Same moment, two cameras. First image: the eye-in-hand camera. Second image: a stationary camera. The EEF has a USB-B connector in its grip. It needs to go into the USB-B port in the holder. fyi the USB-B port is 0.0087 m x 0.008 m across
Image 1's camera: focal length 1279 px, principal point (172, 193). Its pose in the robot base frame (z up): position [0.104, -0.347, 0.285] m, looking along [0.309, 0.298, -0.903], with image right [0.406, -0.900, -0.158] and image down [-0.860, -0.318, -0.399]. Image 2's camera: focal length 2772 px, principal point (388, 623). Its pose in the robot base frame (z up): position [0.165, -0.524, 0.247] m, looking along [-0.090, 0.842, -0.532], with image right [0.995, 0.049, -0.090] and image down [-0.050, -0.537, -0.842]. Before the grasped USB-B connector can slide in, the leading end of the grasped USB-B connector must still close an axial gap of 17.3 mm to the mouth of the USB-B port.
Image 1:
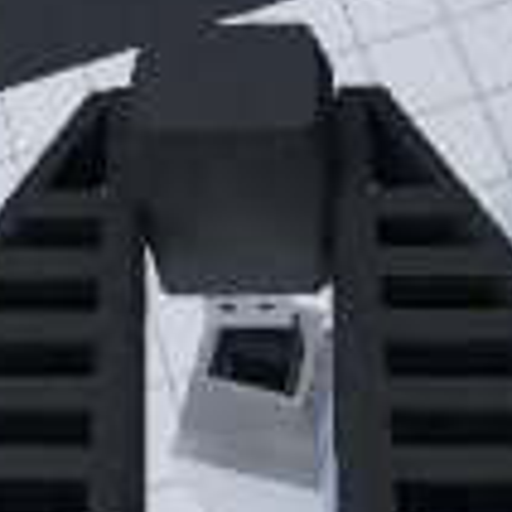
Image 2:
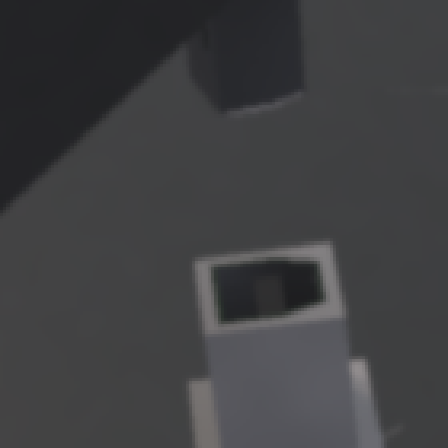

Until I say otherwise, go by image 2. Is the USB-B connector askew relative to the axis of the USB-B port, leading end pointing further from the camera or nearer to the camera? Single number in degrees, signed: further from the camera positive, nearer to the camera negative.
-2
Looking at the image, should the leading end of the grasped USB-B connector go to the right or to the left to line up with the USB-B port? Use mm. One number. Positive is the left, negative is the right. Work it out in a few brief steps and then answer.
Leading end at (249, 89), USB-B port at (268, 288)
Gap along the axis ≈ 17.3 mm
Pushed straight in, it lands at (272, 280)
Its miss has a component of 5.0 px to the right
Scale that way ≈ 12.26 px/mm
Offset = 5.0 / 12.26 = 0.4 mm
Answer: 0.4
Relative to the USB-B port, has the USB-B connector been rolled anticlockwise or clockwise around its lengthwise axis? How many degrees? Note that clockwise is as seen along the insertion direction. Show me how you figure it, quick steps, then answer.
Across its leading end, its midline runs from (204, 98) to (293, 80)
Matched to the USB-B port, that would run from (202, 93) to (295, 85)
So it's rolled about 14° anticlockwise
Answer: anticlockwise, 14 deg
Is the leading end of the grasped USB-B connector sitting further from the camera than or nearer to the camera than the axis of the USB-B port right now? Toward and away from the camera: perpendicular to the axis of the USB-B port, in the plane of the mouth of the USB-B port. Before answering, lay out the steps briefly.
Image 2: leading end at (249, 89), USB-B port at (268, 288)
Image 1: leading end at (249, 291), USB-B port at (260, 347)
Let g be the gap along the axis, d the offset away from image 2's camera, and s the offset to the right in image 2
s ≈ 0.4 mm
In image 2 it looks 15.5 mm out along the axis: 0.86 g + 0.5 d = 15.5
In image 1 it looks -0.9 mm across the axis (right is positive): -0.96 d + 0.28 s = -0.9
Solving: g = 17.4 mm, d = 1.1 mm
Answer: further
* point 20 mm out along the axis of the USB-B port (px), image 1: (259, 289)
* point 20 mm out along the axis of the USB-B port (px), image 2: (240, 65)
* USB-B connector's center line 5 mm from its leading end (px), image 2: (244, 29)
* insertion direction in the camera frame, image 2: [0.08, 0.79, 0.61]
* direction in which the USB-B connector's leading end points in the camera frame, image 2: [0.04, 0.81, 0.58]
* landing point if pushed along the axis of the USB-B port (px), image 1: (251, 340)
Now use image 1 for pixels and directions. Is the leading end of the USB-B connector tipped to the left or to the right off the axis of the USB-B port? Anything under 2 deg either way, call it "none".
none
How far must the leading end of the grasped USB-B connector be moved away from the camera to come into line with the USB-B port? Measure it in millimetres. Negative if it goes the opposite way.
-0.7
